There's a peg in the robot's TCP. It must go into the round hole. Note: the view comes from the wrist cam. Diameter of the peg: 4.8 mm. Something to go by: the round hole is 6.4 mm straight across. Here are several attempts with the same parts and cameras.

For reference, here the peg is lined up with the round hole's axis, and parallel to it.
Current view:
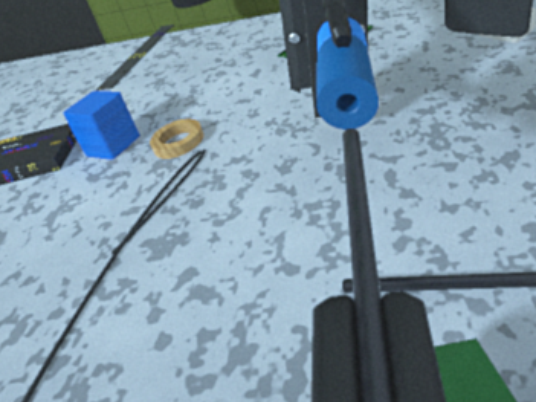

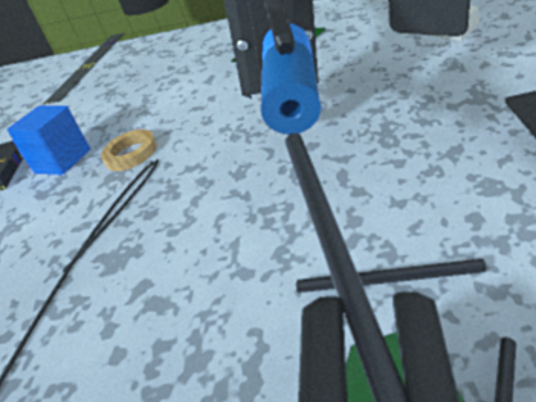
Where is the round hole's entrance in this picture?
(291, 109)

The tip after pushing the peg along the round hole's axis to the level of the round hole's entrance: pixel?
(290, 99)

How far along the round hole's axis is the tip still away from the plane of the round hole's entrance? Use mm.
21.1 mm

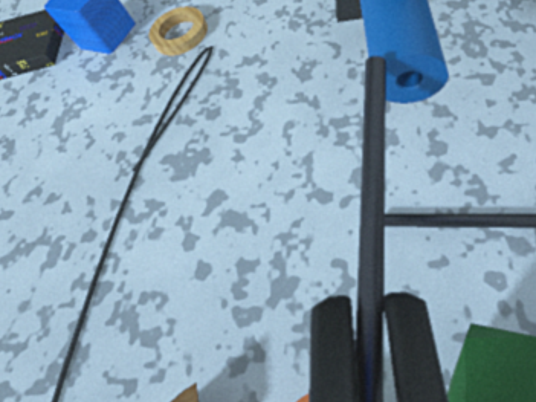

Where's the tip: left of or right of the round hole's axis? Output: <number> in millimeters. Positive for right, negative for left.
-7.1

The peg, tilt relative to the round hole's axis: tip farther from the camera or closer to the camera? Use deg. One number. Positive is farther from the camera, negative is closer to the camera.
-8

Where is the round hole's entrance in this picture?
(410, 80)

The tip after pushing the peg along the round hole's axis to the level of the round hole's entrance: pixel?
(375, 58)

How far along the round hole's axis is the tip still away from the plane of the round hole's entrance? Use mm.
0.5 mm

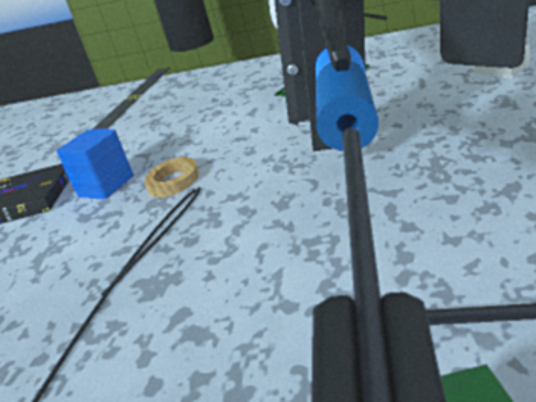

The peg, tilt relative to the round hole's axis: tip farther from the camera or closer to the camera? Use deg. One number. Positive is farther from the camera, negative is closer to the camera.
-6

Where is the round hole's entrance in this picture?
(347, 124)

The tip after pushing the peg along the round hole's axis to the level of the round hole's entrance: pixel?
(347, 112)

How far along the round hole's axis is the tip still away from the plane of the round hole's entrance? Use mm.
13.7 mm

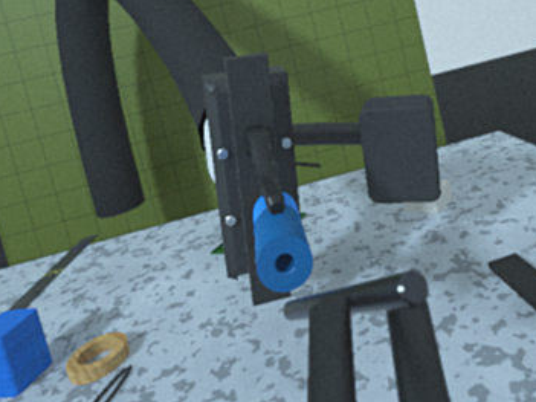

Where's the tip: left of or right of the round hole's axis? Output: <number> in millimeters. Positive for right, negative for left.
-0.6

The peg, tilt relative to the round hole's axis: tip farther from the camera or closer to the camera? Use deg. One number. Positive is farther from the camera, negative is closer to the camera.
28

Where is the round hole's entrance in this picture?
(285, 264)

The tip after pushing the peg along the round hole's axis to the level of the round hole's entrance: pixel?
(282, 259)

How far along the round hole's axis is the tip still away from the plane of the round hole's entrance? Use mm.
30.8 mm

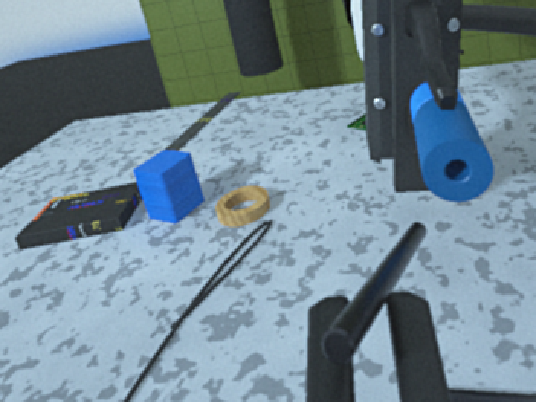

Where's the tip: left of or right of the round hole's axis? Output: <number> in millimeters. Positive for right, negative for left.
-13.5

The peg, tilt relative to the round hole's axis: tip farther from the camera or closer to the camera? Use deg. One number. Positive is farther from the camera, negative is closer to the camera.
24

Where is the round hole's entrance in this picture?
(457, 171)

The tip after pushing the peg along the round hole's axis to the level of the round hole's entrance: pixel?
(417, 225)

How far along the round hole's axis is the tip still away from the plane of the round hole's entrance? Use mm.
2.5 mm

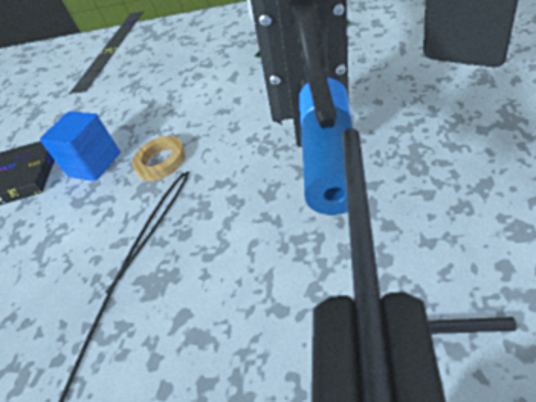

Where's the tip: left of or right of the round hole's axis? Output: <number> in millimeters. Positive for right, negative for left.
7.0

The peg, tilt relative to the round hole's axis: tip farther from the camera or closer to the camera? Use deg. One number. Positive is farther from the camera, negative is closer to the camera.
8

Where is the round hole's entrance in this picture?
(334, 195)

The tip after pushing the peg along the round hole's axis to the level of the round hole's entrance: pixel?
(349, 125)

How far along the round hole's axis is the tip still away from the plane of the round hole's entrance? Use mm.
3.8 mm
